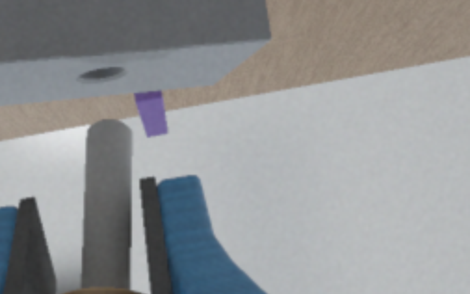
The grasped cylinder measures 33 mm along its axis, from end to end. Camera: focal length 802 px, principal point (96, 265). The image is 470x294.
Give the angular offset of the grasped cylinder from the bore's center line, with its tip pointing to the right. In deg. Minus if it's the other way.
9

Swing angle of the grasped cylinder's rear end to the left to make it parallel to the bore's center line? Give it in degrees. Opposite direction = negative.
-9

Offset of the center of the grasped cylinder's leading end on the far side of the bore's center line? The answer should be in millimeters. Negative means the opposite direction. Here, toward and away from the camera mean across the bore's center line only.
-11

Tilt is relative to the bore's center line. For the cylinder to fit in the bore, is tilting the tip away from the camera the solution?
No

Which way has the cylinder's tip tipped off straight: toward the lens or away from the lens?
Away from the lens, by 20°.
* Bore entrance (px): (102, 75)
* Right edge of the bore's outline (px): (125, 71)
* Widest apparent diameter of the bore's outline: 46 px
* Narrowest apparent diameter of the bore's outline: 12 px
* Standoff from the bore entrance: 11 mm
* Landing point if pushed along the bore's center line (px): (98, 57)
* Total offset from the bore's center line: 11 mm
